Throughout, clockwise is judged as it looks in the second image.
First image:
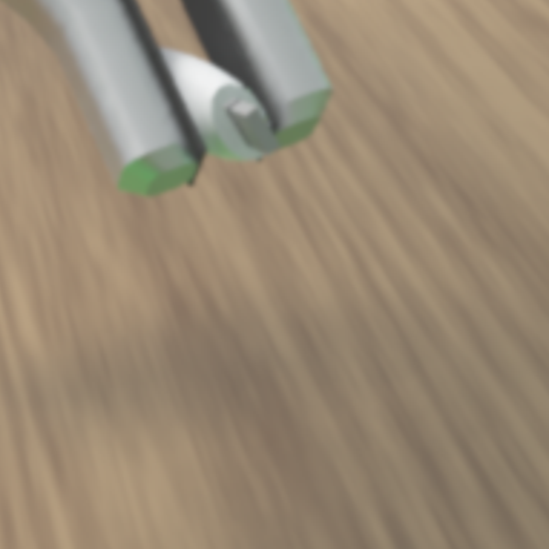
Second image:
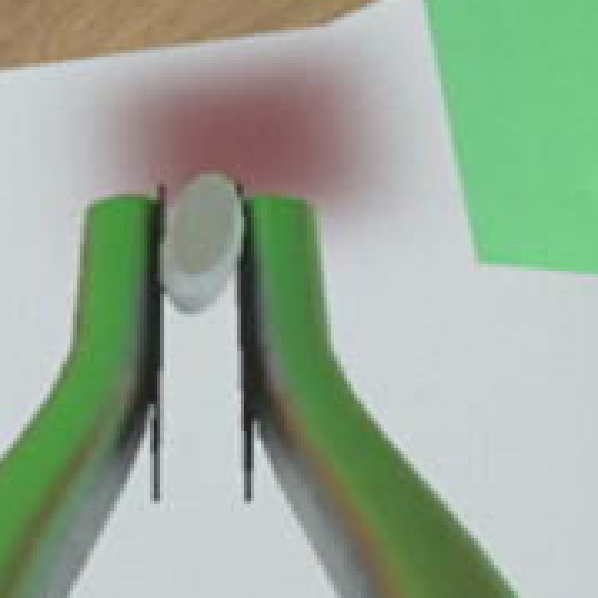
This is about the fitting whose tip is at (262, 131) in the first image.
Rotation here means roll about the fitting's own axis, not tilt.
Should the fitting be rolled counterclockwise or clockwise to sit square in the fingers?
counterclockwise

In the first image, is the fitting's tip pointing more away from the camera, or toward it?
toward

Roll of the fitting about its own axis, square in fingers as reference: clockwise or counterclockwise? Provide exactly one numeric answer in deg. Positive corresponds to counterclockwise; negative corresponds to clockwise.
-16
